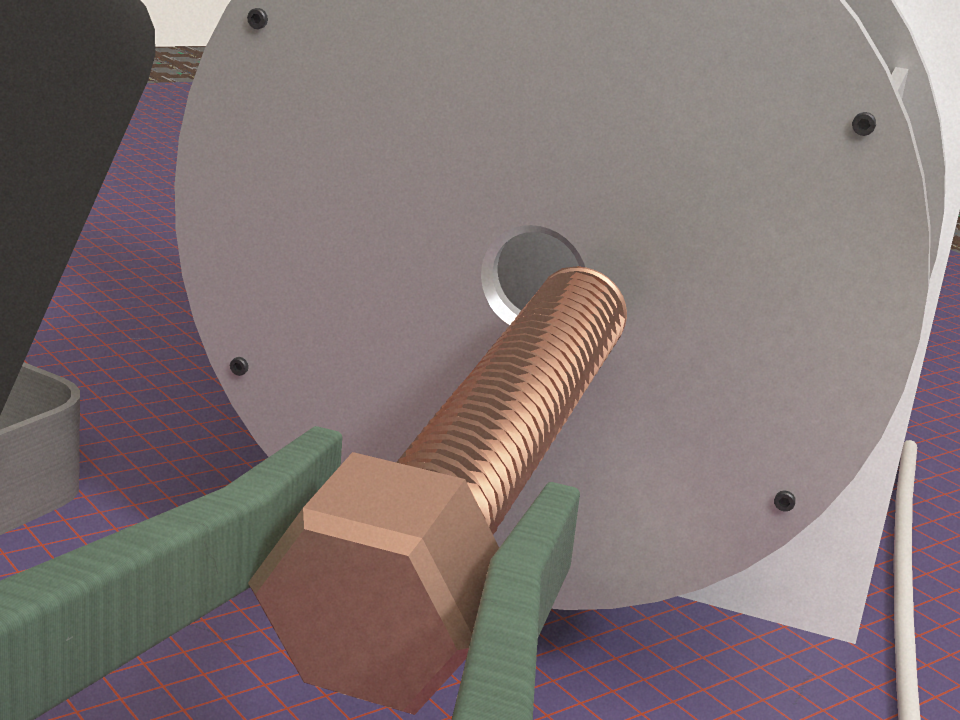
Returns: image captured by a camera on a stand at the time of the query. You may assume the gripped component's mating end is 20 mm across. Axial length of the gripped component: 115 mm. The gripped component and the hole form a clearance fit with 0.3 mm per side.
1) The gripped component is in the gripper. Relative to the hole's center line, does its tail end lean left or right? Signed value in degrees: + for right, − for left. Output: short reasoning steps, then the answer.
Tip at (583, 308)
50 mm back along its center line: (504, 416)
If it were straight, that would be at (507, 388)
The difference has a component of 3.7 px left
At about 5.34 px/mm, that's 3.7 / 5.34 = 0.7 mm
Its tail end leans asin(0.7 / 50) = 1° that way, so its tip points right
So: -1
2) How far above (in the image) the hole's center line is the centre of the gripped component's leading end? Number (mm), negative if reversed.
-1.6
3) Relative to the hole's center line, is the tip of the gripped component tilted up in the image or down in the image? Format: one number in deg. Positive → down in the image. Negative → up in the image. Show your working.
Tip at (583, 308)
50 mm back along its center line: (504, 416)
If it were straight, that would be at (507, 388)
The difference has a component of 29.0 px down in the image
At about 5.21 px/mm, that's 29.0 / 5.21 = 5.6 mm
Its tail end leans asin(5.6 / 50) = 6° that way, so its tip points up in the image
So: -6
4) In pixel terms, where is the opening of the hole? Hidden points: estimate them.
(533, 279)
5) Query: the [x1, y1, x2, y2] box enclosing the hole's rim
[489, 234, 578, 324]
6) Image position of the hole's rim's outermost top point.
(534, 234)
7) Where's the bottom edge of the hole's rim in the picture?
(533, 324)
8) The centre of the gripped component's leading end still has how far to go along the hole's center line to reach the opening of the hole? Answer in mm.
11.9 mm
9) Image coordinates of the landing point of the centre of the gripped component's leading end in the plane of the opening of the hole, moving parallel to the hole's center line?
(597, 293)
